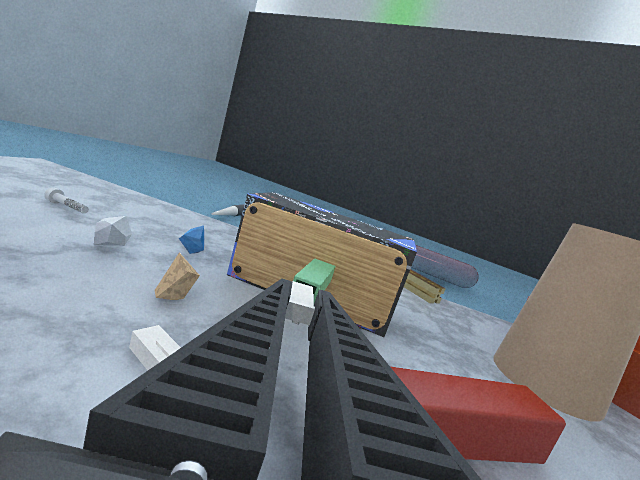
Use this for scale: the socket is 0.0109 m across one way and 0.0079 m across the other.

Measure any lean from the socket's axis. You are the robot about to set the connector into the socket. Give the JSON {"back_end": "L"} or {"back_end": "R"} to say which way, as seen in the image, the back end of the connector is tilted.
{"back_end": "R"}

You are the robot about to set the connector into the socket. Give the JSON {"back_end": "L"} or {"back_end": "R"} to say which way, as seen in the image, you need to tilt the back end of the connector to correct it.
{"back_end": "L"}

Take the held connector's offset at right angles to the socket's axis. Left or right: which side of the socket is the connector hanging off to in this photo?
left

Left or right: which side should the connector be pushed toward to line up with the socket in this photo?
right

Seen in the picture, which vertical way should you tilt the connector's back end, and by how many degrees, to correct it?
Up, 5°

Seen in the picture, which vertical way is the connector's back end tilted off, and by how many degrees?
Down, 5°
